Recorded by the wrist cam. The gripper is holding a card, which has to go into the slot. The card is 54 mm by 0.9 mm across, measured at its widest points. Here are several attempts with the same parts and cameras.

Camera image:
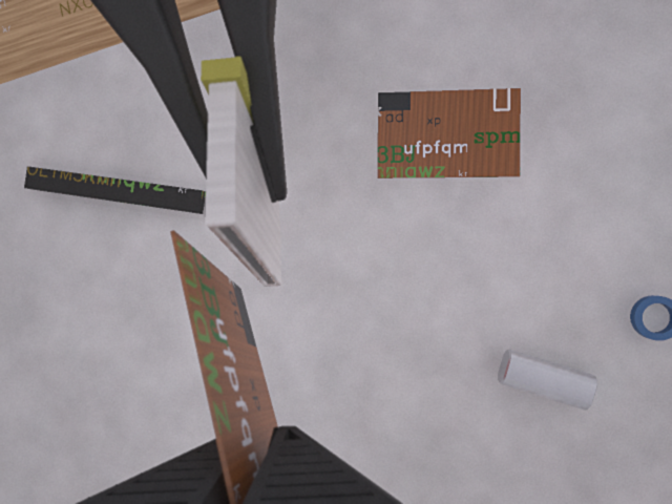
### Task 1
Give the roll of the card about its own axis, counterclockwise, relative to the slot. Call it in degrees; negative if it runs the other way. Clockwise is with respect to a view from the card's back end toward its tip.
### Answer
0
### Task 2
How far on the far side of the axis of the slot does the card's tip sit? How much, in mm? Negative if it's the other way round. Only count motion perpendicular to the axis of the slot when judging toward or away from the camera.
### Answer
0
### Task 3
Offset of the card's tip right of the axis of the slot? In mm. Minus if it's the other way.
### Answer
-10
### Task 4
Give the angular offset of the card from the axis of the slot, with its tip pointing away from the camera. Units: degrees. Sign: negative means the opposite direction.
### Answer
5
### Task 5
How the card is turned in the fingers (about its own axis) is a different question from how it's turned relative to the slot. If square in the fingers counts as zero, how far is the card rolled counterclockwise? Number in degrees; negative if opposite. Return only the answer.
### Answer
0

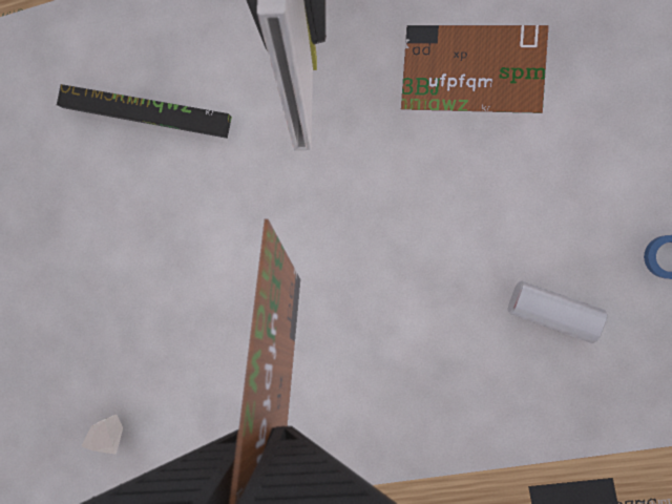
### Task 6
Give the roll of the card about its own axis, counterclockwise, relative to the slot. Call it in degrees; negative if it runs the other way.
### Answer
0
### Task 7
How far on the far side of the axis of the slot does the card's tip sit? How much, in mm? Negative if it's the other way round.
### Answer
4
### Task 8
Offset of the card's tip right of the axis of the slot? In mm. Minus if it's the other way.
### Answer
0
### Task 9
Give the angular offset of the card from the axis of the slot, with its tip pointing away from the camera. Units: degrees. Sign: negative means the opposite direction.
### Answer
-1
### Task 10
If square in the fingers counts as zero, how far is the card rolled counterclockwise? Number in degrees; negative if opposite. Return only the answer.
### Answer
0
